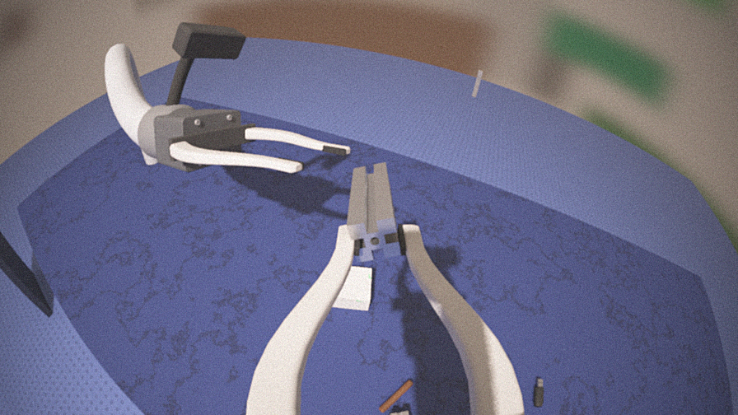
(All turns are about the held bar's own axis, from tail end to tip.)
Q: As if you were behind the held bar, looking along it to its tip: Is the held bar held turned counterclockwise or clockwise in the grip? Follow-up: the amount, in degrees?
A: 11.9° counterclockwise
